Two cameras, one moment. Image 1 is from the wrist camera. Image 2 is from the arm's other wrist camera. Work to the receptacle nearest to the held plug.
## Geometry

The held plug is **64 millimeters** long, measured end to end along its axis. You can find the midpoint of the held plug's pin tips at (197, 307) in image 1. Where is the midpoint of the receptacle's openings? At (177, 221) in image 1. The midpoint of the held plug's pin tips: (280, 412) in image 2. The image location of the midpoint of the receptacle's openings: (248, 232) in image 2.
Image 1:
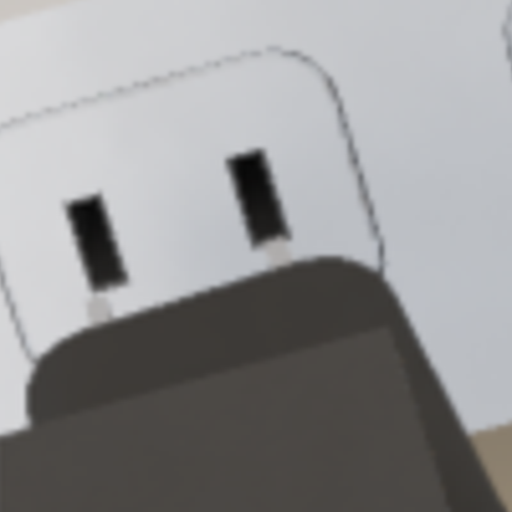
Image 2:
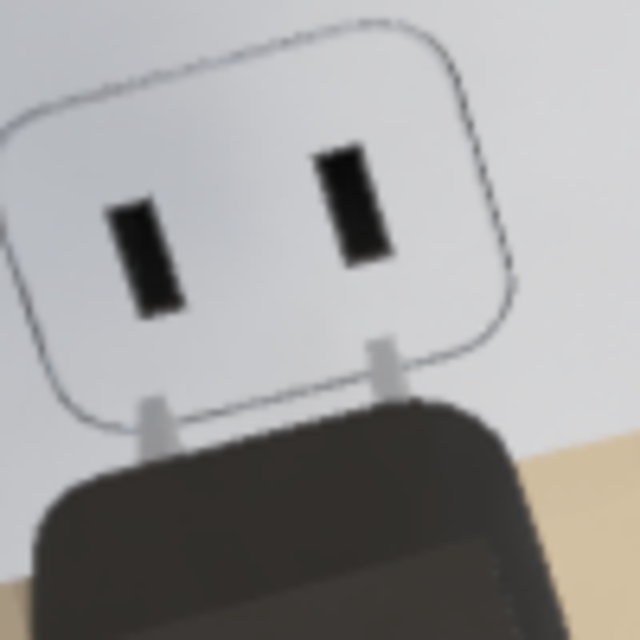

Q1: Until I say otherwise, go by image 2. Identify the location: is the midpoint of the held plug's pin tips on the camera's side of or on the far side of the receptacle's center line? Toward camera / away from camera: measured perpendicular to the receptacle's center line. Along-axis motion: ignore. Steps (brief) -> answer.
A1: Image 2: tip at (280, 412), receptacle at (248, 232)
Image 1: tip at (197, 307), receptacle at (177, 221)
Let g be the gap along the axis, d the offset away from image 2's camera, and s the offset to the right in image 2
s ≈ 0.2 mm
In image 2 it looks 9.9 mm out along the axis: 0.45 g + 0.9 d = 9.9
In image 1 it looks 5.9 mm out along the axis: 0.41 g - 0.91 d - 0.06 s = 5.9
Solving: g = 18.4 mm, d = 1.8 mm
Answer: Far side

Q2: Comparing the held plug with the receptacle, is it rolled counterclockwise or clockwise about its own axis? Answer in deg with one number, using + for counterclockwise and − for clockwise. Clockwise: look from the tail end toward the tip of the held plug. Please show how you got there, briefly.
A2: Across its tip, its midline runs from (154, 444) to (408, 380)
Matched to the receptacle, that would run from (153, 441) to (409, 383)
So it's rolled about 2° counterclockwise
Answer: 2

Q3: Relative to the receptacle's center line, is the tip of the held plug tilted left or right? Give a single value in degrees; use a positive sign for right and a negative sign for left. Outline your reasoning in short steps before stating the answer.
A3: Tip at (280, 412)
10 mm back along its center line: (289, 512)
If it were straight, that would be at (295, 509)
The difference has a component of 6.3 px left
At about 19.66 px/mm, that's 6.3 / 19.66 = 0.3 mm
Its tail end leans asin(0.3 / 10) = 2° that way, so its tip points right
Answer: 2

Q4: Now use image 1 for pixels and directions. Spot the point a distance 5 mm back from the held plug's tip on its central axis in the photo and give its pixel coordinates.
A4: (207, 338)

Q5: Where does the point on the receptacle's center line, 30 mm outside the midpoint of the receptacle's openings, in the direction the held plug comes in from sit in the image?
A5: (222, 411)

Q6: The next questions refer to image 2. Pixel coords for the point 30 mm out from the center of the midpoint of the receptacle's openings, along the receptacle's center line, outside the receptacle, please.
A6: (290, 494)

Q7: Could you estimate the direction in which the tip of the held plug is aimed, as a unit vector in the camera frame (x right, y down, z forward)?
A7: [0.13, -0.35, 0.93]

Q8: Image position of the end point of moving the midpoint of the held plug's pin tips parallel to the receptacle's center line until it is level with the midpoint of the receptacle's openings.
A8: (255, 259)

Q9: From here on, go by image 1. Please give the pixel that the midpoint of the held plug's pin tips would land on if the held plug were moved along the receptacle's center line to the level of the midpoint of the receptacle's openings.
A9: (171, 200)
